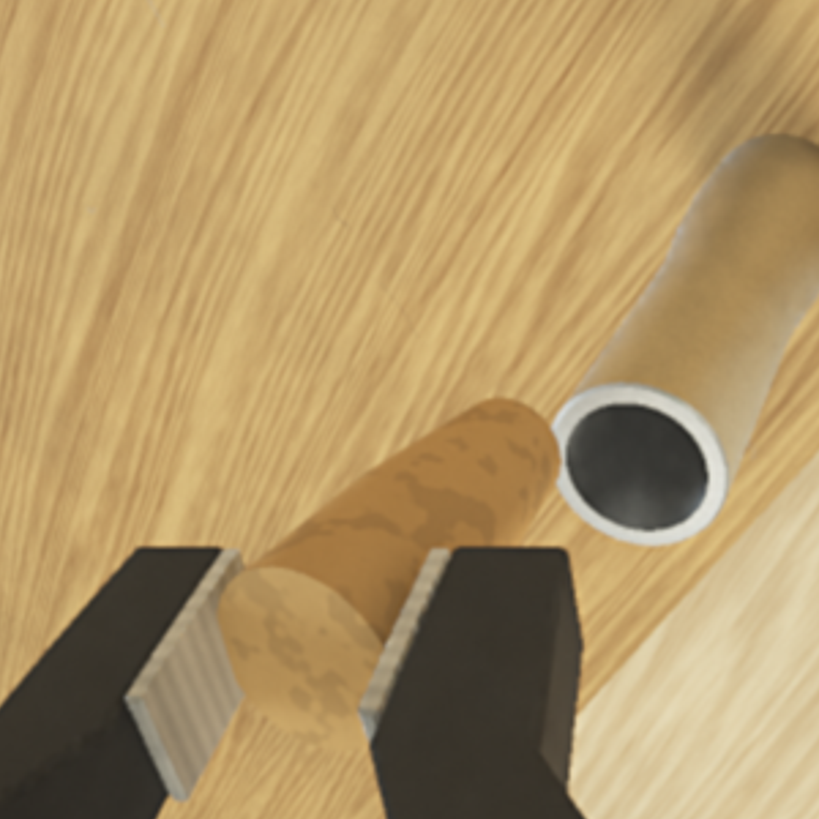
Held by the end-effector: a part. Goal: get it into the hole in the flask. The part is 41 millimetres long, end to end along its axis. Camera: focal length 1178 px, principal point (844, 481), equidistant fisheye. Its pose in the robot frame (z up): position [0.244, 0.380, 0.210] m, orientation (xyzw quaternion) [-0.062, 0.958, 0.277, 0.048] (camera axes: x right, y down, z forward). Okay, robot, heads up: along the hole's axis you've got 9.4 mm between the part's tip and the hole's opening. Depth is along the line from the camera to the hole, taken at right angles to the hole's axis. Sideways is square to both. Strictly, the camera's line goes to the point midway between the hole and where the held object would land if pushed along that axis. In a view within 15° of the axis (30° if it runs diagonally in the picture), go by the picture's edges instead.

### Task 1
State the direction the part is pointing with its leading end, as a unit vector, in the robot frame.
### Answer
[-0.05, 0.11, -0.99]

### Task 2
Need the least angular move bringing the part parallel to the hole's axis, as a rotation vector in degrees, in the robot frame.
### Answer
[-6, -3, 0]

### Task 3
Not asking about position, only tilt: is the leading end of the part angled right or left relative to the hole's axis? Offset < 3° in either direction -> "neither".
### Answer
right

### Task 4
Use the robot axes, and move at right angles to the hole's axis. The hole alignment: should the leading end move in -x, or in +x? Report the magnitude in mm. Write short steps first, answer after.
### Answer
Move right ≈ 12.9 mm, along [-0.88, 0.47, 0.00]
Move away from the camera ≈ -0.2 mm, along [0.47, 0.88, 0.00]
x: 12.9 × -0.88 + -0.2 × 0.47 = -11.4 mm
Answer: -x, 11.4 mm

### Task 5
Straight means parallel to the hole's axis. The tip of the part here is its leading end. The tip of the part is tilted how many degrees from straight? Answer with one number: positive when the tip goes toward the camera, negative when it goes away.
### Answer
-4°

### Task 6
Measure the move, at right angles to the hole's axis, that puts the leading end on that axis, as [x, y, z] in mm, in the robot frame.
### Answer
[-11.4, 5.9, 0.0]

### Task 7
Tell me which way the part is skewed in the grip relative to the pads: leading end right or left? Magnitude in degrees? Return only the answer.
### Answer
right, 11°

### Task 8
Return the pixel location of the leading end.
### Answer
(508, 451)

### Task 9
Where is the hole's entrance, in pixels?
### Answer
(636, 469)

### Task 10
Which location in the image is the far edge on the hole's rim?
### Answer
(603, 518)

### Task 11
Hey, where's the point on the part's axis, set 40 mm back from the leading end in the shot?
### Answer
(307, 658)

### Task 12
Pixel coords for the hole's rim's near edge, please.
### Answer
(671, 416)

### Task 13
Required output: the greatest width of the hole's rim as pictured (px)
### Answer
151 px

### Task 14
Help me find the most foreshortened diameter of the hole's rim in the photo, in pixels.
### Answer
122 px

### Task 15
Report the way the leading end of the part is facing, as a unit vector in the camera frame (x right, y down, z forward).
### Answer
[0.16, -0.42, 0.89]

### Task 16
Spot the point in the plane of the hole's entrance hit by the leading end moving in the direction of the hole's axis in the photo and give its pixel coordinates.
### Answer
(538, 409)
